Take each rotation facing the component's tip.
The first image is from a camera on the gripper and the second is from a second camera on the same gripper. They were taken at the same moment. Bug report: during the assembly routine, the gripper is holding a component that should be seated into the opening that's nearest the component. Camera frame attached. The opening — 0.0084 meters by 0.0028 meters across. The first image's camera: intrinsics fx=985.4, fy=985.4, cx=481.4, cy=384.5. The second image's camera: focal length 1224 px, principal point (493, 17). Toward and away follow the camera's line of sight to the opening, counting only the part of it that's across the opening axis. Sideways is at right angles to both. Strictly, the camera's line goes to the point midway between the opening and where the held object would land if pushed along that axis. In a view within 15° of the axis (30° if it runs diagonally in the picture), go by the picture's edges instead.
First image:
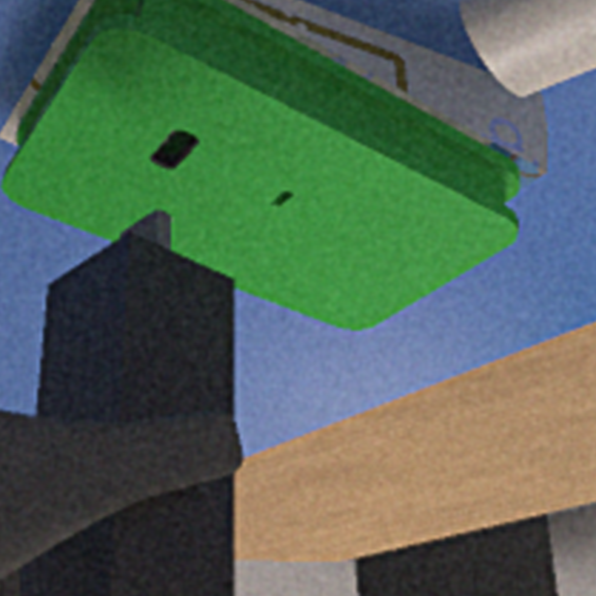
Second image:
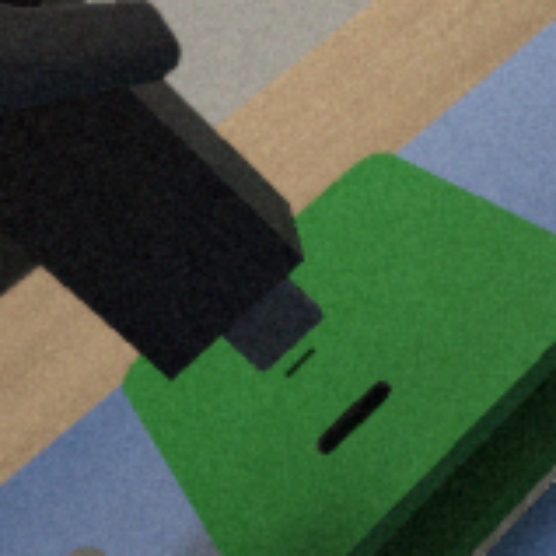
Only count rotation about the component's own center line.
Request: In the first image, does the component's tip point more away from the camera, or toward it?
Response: Away

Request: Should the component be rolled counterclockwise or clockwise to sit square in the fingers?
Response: Counterclockwise

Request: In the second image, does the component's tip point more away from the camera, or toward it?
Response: Away
